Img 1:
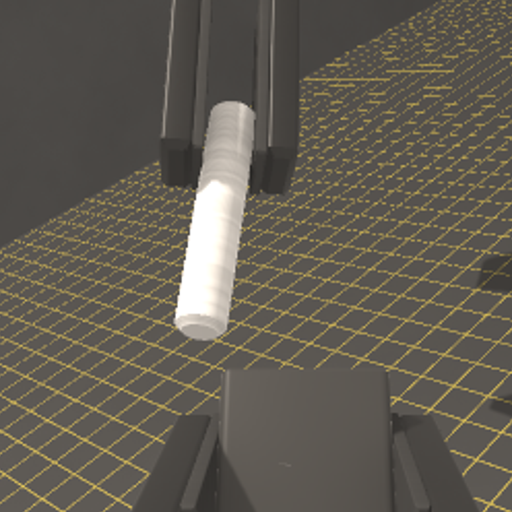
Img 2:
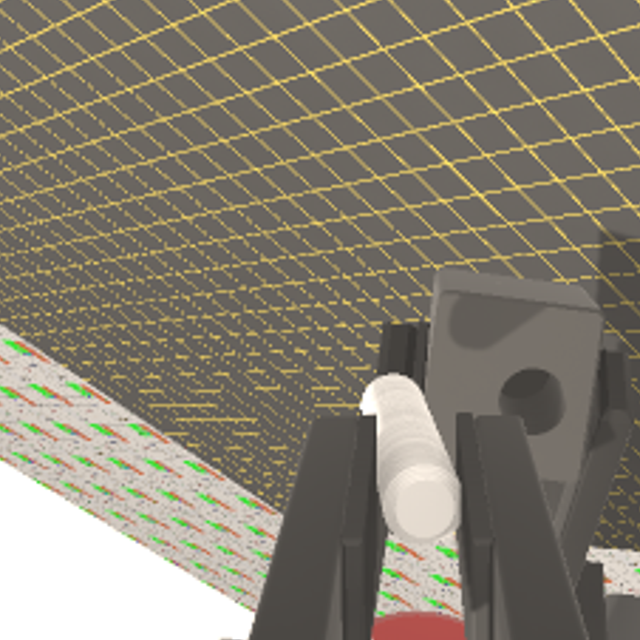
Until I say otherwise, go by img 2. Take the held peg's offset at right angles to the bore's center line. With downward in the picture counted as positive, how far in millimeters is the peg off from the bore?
-2.9 mm
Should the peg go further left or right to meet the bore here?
right
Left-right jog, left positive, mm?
-24.0 mm
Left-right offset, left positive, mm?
24.0 mm
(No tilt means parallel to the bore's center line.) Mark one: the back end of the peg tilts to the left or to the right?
right
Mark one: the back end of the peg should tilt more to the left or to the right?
left
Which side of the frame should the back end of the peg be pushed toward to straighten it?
Left
